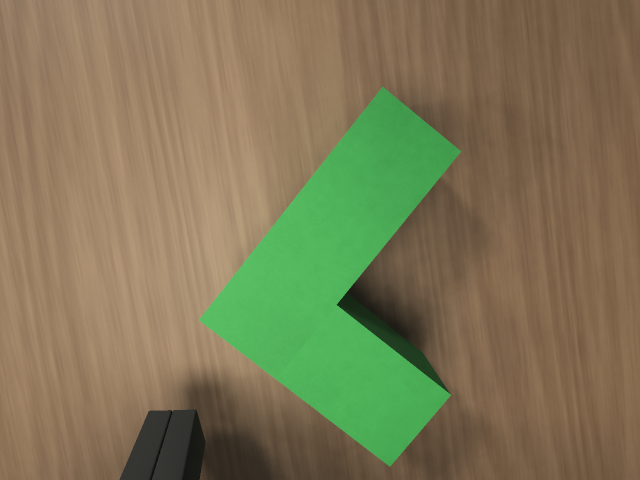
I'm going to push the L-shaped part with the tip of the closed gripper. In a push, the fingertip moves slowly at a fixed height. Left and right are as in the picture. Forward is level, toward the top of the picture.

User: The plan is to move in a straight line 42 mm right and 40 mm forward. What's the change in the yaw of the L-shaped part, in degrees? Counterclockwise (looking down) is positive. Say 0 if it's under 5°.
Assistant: 0
